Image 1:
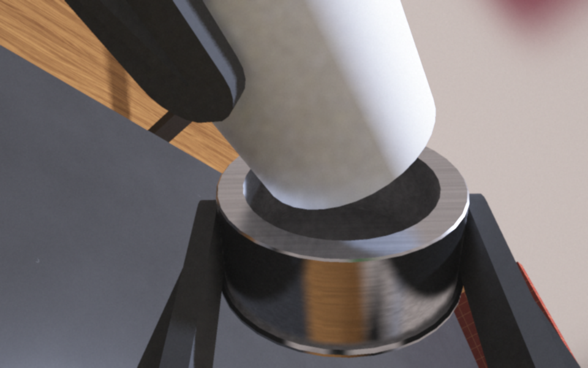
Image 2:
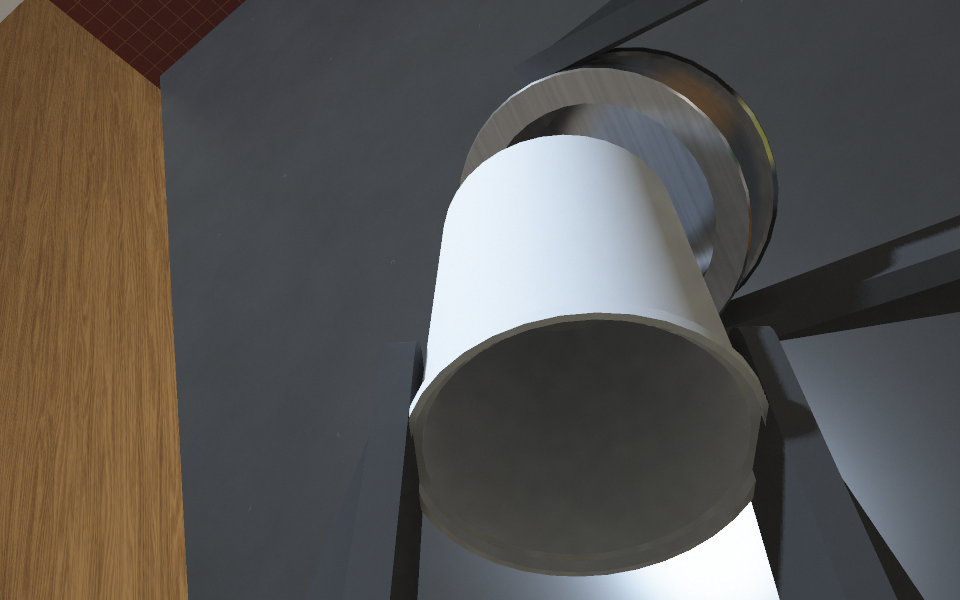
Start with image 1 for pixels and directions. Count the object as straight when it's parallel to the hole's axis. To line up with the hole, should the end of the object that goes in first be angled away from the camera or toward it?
toward
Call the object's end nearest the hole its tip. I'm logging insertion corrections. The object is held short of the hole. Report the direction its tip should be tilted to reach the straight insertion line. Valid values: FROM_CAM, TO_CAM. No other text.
TO_CAM
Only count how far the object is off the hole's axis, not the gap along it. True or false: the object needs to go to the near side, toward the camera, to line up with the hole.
True
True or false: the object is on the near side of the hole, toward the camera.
False
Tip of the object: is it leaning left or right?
Right.
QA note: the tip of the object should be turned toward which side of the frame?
Left
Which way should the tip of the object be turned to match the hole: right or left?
Left
